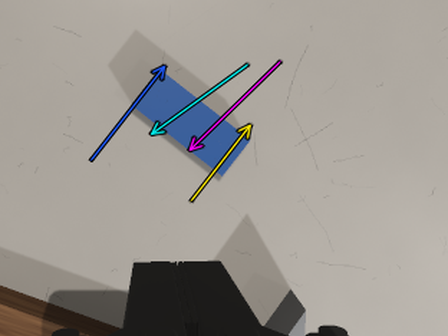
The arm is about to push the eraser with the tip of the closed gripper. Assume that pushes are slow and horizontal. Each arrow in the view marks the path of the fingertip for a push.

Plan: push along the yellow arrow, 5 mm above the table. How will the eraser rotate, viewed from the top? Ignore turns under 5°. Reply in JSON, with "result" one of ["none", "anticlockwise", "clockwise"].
{"result": "anticlockwise"}
